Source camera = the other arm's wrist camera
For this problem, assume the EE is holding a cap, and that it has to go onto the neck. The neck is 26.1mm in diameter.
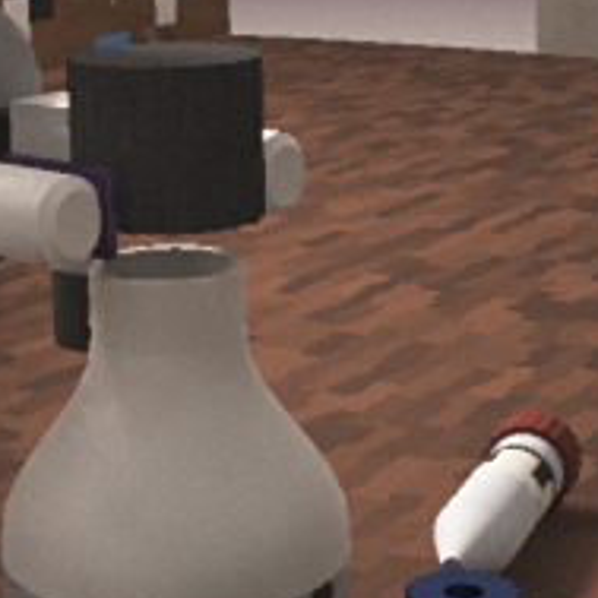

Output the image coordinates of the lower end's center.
(169, 213)
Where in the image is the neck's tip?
(166, 262)
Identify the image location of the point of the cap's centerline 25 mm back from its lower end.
(164, 64)
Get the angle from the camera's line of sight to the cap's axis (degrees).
78 deg
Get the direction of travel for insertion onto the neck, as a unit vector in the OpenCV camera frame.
[0.06, 0.92, 0.38]
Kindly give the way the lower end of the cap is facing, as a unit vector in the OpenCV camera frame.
[0.05, 0.92, 0.39]
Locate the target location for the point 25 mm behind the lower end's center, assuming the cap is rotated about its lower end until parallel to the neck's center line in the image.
(163, 64)
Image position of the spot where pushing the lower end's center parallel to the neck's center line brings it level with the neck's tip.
(171, 262)
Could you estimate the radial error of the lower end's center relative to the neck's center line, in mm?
0.9 mm
